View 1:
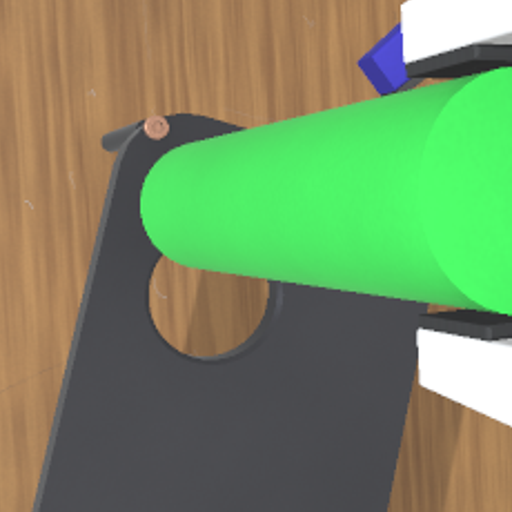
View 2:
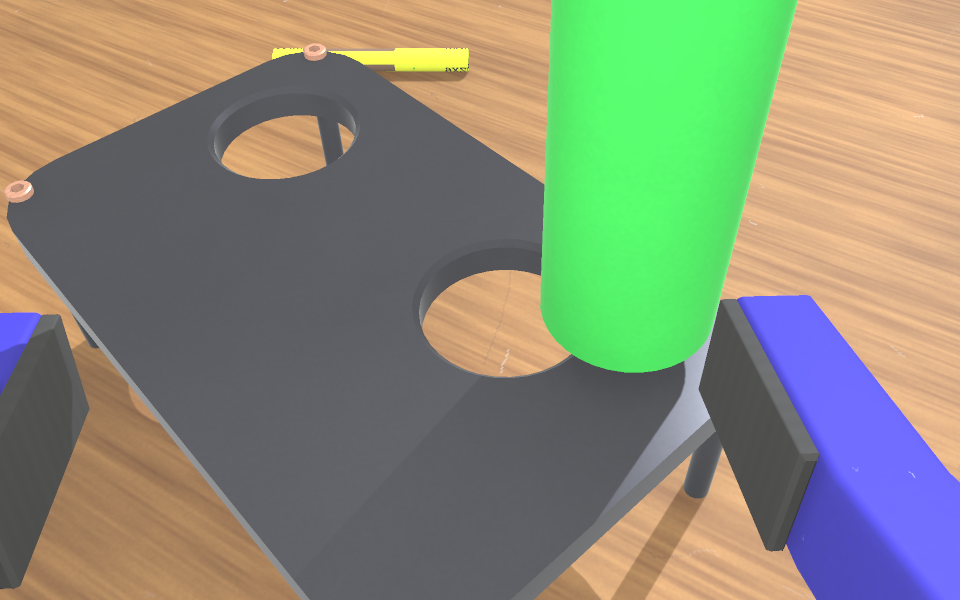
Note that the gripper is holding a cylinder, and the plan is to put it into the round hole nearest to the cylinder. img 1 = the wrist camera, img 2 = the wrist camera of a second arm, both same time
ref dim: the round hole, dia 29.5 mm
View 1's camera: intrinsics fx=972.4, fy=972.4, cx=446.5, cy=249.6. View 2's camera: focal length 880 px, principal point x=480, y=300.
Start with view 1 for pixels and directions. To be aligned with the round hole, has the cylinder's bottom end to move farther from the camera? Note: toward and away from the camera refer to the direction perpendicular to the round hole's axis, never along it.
Yes
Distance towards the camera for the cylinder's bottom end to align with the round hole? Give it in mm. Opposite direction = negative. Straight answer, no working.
-6.6
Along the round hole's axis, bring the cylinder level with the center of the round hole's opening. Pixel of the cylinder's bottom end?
x=194, y=206
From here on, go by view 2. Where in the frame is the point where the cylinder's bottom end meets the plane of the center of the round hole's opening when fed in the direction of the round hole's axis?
x=621, y=334
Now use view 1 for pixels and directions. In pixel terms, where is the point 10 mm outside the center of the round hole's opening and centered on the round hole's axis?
x=230, y=297
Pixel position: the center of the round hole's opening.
x=216, y=294
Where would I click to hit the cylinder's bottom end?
x=204, y=205
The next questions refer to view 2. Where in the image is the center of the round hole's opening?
x=505, y=303
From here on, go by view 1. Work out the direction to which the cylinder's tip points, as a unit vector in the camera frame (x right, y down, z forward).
[-0.51, -0.03, 0.86]
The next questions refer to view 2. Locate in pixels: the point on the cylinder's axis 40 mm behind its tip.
x=657, y=87
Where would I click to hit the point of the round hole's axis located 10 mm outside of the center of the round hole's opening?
x=505, y=262
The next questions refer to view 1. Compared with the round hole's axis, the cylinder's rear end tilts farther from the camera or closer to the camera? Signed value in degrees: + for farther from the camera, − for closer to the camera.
0
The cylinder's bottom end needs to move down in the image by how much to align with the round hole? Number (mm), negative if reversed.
19.2
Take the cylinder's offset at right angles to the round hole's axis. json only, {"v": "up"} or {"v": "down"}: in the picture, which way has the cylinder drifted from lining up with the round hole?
{"v": "up"}
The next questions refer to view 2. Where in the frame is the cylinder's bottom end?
x=626, y=304
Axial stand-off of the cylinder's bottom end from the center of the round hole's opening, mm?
7.5 mm
